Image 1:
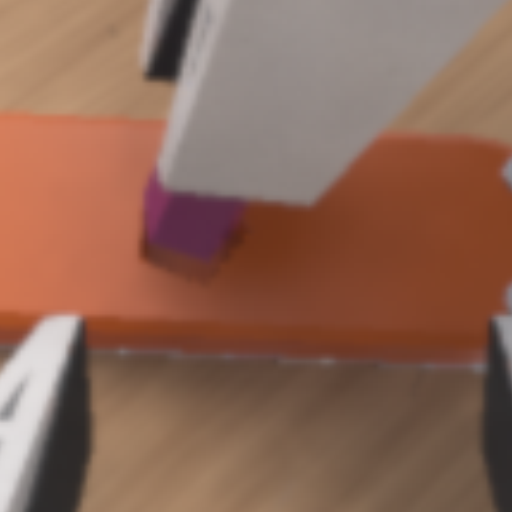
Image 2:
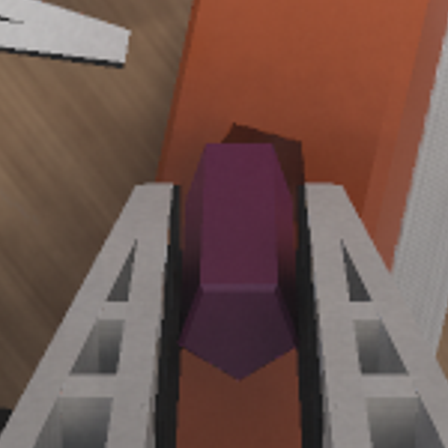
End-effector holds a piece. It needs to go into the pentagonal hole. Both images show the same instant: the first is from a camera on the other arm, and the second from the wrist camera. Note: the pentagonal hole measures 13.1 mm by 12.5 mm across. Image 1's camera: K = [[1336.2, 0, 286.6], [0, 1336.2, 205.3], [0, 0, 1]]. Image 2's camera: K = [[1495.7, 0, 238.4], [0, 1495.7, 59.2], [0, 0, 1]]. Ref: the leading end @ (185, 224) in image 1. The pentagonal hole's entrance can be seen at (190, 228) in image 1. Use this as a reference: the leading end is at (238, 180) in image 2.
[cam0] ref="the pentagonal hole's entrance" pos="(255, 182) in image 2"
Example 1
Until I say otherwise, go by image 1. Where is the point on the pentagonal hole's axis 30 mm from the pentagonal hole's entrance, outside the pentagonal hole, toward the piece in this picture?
(175, 139)

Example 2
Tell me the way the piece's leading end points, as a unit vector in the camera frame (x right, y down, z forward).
[-0.35, 0.64, 0.68]

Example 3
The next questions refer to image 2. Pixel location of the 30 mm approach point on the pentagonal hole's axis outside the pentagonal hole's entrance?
(136, 215)

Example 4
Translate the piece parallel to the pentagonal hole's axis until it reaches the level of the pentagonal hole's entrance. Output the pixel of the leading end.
(251, 177)

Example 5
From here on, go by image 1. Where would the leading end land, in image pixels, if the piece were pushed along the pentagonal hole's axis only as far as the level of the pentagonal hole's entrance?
(186, 233)

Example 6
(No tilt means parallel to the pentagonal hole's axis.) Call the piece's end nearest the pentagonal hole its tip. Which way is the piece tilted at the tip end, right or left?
Left

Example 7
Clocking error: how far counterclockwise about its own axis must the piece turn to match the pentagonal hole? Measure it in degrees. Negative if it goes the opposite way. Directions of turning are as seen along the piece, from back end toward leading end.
-8

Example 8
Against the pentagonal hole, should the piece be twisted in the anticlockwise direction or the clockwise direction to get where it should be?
clockwise

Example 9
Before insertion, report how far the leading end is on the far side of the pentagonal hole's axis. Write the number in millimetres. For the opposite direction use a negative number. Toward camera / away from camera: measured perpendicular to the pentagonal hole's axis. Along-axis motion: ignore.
-0.6

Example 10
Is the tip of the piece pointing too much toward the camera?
Yes

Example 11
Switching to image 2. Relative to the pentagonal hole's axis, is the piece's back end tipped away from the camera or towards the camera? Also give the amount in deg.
14° towards

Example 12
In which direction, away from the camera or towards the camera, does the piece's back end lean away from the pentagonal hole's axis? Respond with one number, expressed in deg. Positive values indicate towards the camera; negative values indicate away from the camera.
14
